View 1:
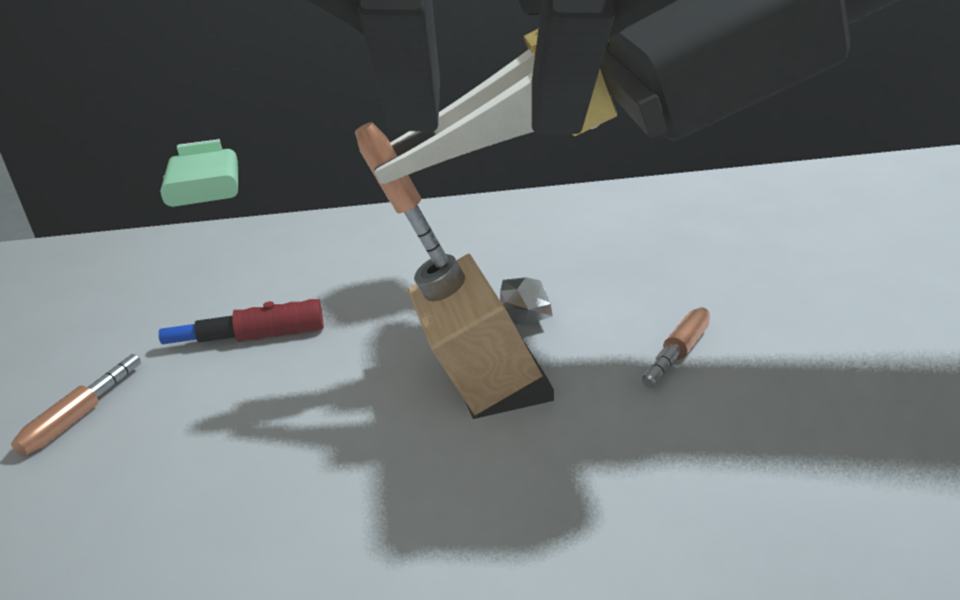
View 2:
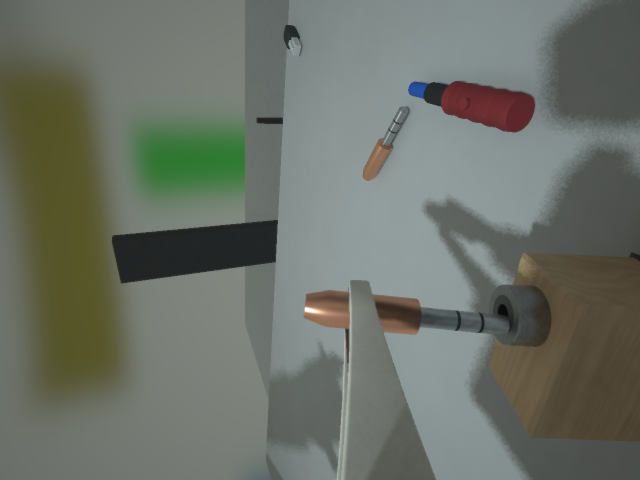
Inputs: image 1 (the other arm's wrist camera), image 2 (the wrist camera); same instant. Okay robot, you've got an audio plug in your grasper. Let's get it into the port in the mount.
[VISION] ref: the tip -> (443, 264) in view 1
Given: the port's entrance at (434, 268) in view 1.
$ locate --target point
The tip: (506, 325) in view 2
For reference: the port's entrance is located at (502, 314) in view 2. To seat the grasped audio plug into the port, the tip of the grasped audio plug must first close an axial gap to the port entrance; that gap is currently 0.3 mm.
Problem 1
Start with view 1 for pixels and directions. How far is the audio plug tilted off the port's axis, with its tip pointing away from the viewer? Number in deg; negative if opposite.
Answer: -4

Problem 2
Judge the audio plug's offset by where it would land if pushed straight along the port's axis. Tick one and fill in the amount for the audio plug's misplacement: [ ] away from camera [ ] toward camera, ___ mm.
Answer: Toward camera, 1.5 mm

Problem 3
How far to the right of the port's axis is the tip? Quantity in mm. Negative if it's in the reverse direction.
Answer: 4.1

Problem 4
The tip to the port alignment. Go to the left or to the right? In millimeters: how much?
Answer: 4.1 mm left
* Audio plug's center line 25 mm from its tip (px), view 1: (414, 215)
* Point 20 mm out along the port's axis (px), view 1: (411, 231)
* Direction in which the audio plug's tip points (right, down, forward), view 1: [0.43, 0.76, 0.48]
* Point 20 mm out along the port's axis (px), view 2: (442, 311)
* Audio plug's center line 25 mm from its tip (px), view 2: (430, 318)
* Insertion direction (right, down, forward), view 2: [1.00, 0.05, 0.02]
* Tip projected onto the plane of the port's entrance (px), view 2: (507, 325)
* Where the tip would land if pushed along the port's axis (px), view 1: (443, 265)

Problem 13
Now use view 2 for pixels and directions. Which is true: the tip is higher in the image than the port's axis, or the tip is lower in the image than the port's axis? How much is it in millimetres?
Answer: 3.4 mm lower

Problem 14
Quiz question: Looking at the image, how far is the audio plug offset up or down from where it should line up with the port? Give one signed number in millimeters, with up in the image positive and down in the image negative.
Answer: -3.4 mm
